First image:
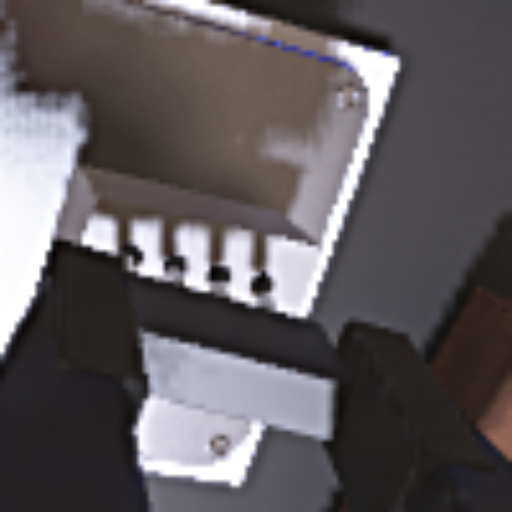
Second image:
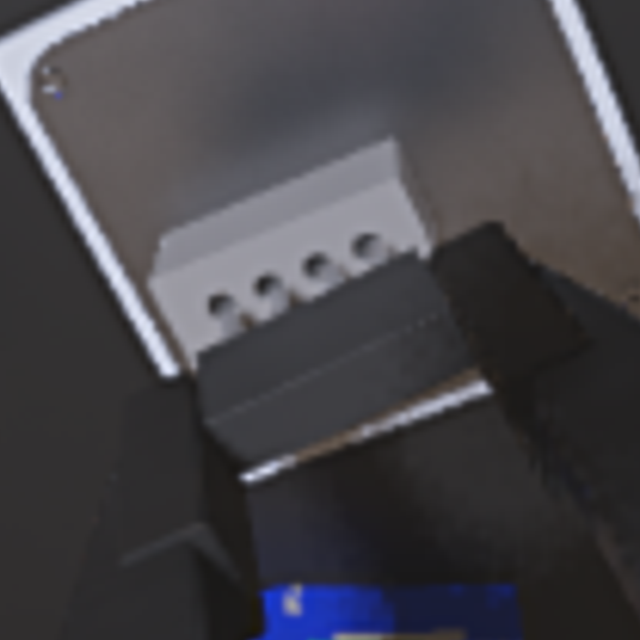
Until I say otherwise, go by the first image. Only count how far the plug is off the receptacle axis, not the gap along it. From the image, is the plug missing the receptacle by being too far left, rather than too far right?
Yes
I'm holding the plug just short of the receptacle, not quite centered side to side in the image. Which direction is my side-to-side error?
Leftward.
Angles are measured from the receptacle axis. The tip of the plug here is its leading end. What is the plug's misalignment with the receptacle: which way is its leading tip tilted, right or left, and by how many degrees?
Right, 10 degrees
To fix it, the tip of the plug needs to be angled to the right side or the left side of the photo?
It needs to be angled to the left side.
